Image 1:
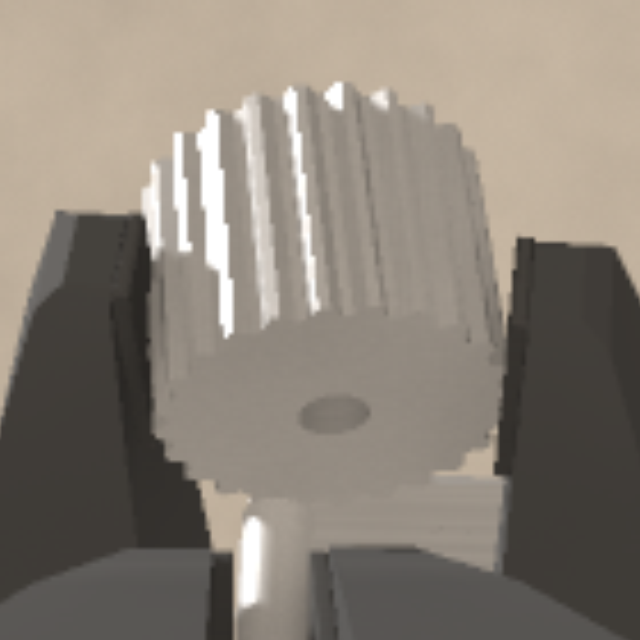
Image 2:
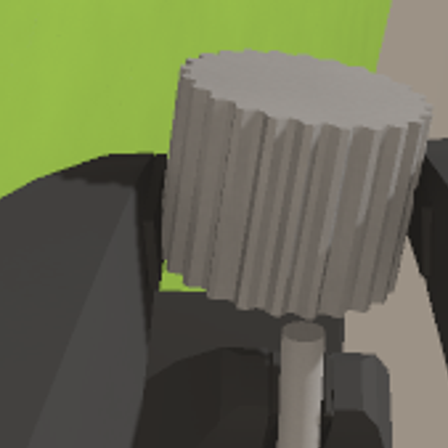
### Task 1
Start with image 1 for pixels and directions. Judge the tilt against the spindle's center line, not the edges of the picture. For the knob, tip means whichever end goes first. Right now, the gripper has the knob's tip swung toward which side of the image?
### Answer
Right

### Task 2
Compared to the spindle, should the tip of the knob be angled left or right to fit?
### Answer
Left.

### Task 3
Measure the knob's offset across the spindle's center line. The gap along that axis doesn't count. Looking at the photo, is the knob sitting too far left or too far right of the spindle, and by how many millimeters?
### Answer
Too far right, 4.0 mm

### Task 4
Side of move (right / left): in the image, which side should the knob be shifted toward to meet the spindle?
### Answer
Left

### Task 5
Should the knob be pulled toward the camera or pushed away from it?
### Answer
pulled

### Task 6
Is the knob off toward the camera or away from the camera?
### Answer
away from the camera
